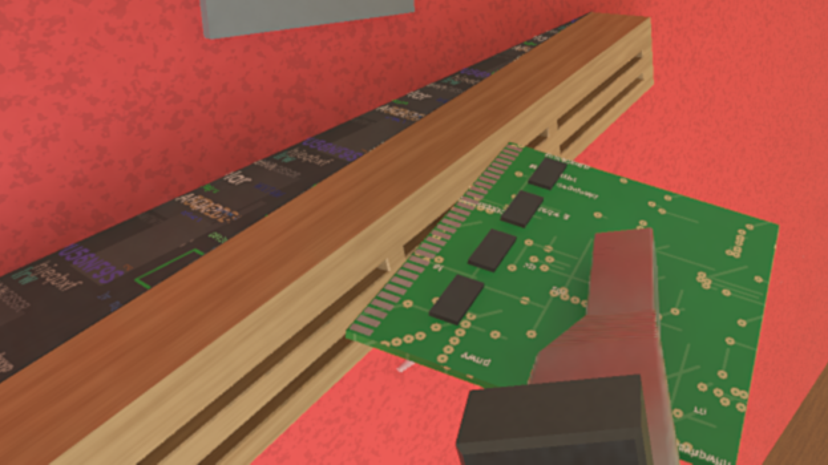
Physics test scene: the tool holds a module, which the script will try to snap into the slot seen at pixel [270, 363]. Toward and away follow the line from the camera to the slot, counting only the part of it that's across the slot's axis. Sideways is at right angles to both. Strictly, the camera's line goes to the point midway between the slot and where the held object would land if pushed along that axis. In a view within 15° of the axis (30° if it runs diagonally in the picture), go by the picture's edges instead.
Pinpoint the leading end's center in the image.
(441, 221)
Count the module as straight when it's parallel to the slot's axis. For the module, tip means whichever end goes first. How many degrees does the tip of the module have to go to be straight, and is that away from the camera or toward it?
16.2°, away from the camera
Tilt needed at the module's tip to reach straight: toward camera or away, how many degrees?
Away, 16.2°
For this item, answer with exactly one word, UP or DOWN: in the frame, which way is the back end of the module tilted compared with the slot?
DOWN
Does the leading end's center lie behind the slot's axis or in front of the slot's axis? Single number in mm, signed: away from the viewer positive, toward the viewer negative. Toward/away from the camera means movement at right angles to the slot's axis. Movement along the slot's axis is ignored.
6
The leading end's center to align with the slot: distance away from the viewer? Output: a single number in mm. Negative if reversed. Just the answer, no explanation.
-6
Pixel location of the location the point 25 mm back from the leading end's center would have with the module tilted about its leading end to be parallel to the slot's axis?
(554, 246)
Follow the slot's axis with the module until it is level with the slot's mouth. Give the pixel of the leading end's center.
(356, 202)
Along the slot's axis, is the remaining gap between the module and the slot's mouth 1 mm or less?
No
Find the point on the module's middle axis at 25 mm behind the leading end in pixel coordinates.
(562, 261)
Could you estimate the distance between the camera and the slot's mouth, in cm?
16.2 cm
